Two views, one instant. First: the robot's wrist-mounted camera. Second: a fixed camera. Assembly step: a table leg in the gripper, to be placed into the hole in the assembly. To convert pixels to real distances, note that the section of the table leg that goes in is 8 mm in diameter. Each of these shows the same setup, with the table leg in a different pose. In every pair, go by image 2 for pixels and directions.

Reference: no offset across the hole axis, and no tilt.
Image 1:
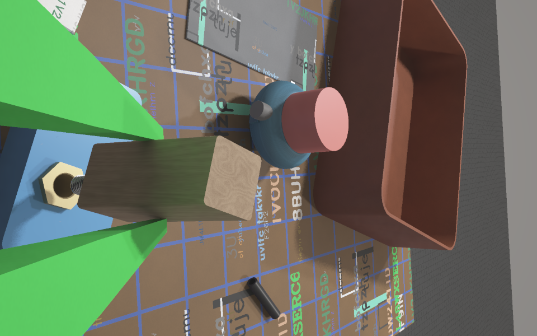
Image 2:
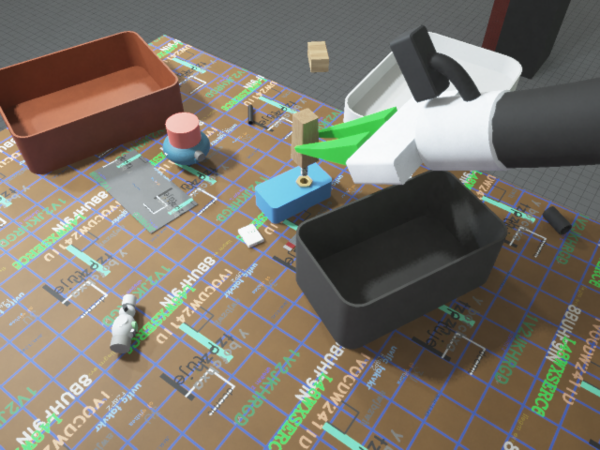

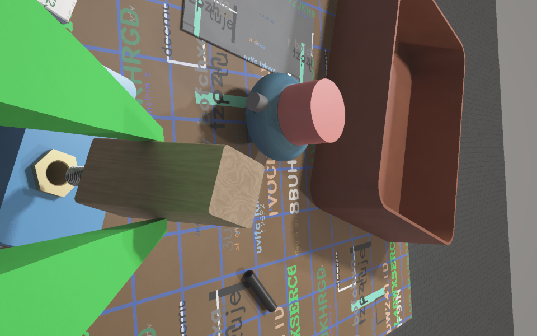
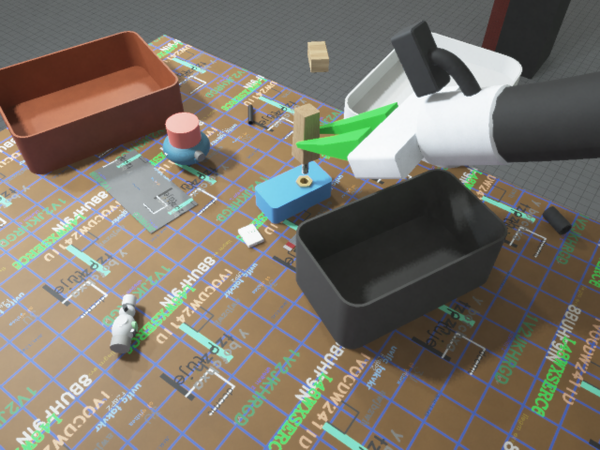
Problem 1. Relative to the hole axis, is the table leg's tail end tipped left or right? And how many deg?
0 degrees
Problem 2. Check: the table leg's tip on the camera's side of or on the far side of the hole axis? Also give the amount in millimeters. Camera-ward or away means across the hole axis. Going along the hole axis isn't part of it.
1.2 mm to the far side
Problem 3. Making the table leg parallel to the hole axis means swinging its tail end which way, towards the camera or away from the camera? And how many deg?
5 degrees towards
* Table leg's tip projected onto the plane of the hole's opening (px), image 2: (305, 180)
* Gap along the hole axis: 11.9 mm

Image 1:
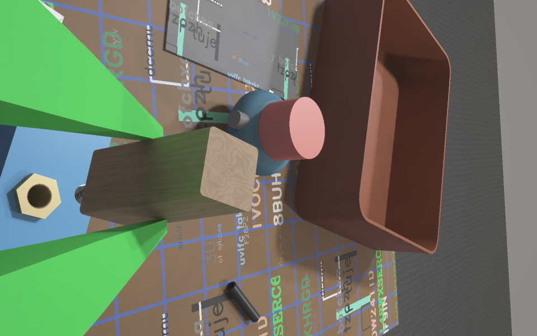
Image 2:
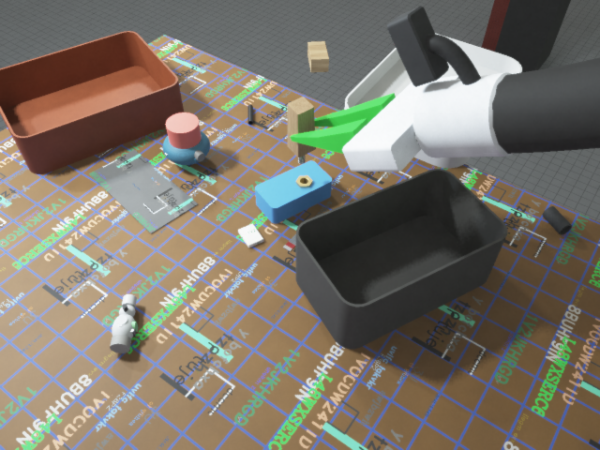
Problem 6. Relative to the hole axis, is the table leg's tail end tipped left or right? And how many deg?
1 degree left
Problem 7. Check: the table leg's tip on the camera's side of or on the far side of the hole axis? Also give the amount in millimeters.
2.3 mm to the far side
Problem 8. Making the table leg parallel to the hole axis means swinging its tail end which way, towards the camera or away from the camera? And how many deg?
5 degrees away
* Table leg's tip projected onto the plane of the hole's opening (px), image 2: (301, 179)
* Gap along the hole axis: 27.2 mm

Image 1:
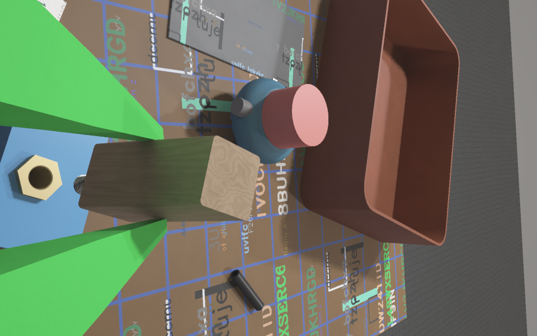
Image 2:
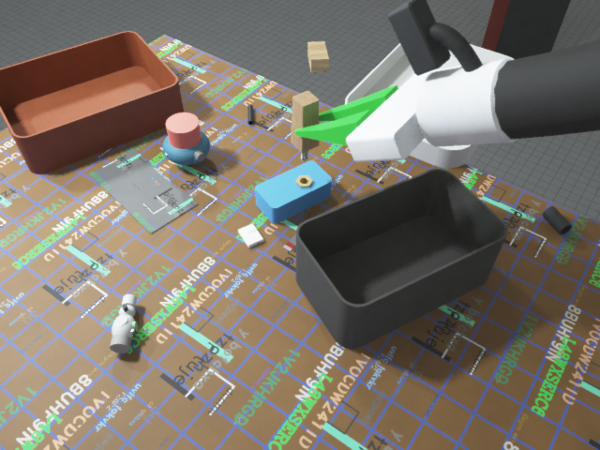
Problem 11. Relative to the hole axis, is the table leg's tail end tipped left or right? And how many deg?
0 degrees
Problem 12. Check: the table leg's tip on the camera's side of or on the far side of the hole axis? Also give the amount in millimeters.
4.8 mm to the far side
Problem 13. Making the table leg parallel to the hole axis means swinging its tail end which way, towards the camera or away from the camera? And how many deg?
0 degrees
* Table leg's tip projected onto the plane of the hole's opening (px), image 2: (304, 177)
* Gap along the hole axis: 28.8 mm
